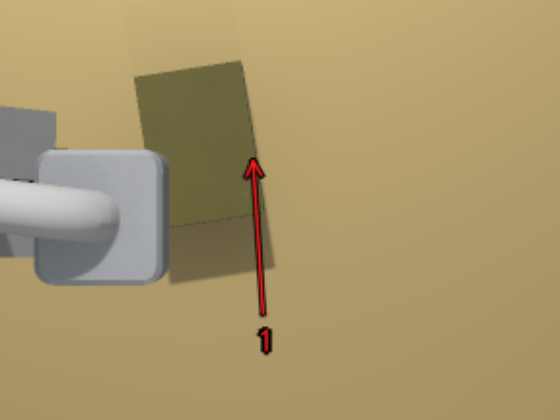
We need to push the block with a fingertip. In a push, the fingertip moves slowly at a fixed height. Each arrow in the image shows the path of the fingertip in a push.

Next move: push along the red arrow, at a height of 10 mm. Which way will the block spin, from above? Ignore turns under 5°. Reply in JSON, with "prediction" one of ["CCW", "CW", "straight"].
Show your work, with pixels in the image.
The push goes from (263, 314) to (253, 160).
In the image, it goes mostly up.
The center of mass is at (200, 146).
The push's line passes right of the center of mass.
Pushing up, right of the center of mass, turns it counterclockwise.
Answer: {"prediction": "CCW"}
